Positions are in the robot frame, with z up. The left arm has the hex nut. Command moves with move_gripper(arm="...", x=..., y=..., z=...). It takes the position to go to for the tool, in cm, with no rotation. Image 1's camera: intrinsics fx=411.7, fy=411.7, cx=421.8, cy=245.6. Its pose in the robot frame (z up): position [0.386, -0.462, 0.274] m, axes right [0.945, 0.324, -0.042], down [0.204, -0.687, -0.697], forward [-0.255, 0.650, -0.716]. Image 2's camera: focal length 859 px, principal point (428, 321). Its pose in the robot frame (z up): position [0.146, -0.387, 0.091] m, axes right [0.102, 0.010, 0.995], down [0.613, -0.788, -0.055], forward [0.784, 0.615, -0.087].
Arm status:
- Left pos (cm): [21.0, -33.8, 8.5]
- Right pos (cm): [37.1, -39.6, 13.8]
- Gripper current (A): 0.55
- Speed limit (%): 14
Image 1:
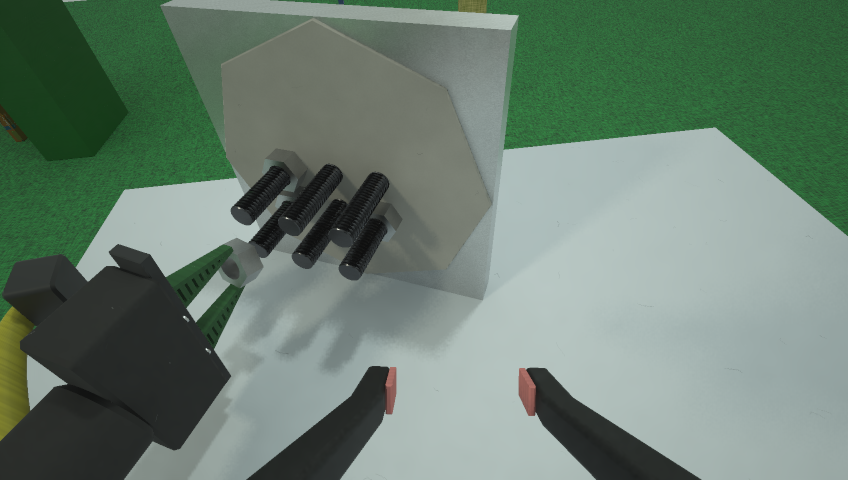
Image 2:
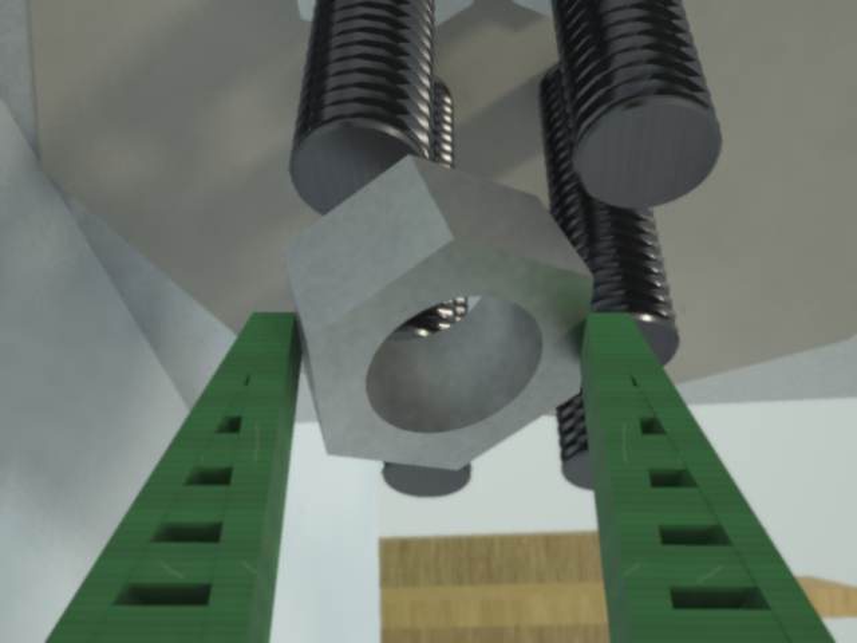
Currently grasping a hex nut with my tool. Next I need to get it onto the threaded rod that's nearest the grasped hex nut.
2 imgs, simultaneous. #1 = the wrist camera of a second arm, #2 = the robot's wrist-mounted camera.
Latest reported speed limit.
14%
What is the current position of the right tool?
[37.1, -39.6, 13.8]
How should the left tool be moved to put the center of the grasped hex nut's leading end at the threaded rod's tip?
move_gripper(arm="left", x=20.7, y=-32.6, z=7.9)
